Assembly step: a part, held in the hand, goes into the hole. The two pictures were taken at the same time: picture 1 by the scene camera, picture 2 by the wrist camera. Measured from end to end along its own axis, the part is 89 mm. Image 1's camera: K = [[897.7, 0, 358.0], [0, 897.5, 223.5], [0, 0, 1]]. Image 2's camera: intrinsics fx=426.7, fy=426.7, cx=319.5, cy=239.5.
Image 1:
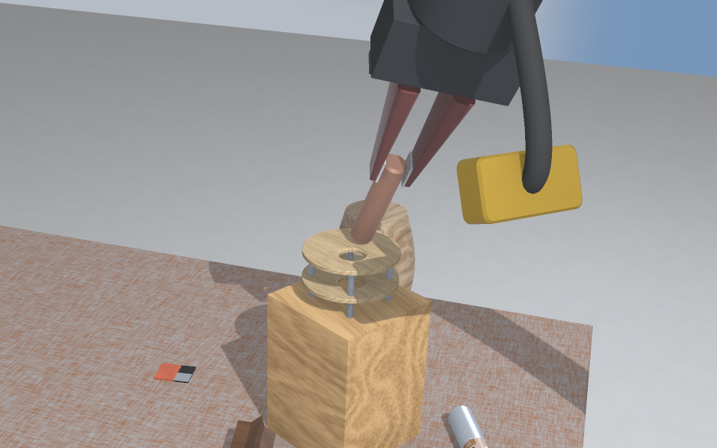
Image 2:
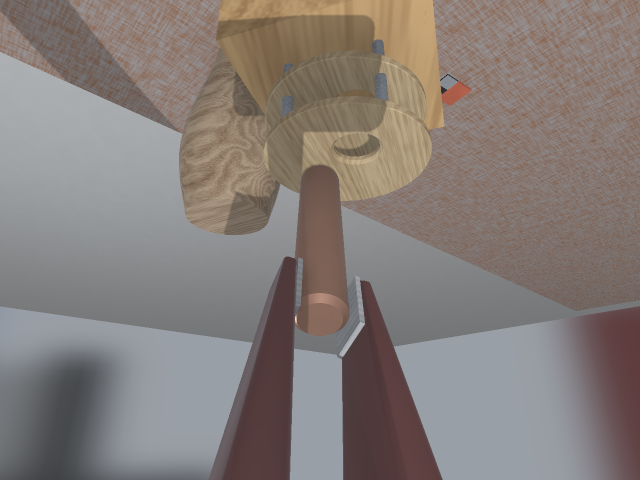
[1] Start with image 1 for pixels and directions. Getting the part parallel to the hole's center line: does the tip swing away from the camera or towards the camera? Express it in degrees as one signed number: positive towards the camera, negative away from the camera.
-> 28
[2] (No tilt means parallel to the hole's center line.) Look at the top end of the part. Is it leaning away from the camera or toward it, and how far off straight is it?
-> Toward the camera, 28 degrees
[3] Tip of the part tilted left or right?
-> Left
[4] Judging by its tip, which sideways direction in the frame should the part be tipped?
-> Right
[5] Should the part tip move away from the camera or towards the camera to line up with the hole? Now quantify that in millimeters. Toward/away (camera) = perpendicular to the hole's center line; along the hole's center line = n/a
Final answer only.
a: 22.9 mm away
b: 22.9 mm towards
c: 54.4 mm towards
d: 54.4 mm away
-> b
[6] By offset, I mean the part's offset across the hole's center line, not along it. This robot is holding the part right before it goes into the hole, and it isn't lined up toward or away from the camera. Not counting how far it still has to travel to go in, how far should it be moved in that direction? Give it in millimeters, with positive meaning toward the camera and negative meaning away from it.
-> +22.9 mm
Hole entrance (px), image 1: (352, 254)
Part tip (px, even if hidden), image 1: (361, 235)
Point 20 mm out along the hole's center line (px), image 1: (353, 229)
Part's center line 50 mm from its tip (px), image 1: (379, 196)
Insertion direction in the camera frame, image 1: [-0.04, 0.91, 0.41]
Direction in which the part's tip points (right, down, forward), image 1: [-0.27, 0.58, 0.77]
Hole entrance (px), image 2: (356, 149)
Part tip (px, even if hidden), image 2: (319, 180)
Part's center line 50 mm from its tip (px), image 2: (319, 243)
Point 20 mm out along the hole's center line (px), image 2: (358, 189)
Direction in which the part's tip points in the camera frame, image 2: [0.00, -0.58, 0.82]
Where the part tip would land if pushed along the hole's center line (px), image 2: (319, 171)
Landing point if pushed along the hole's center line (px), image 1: (360, 241)
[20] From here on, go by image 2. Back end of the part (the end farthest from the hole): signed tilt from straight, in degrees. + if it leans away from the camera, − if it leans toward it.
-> -31°
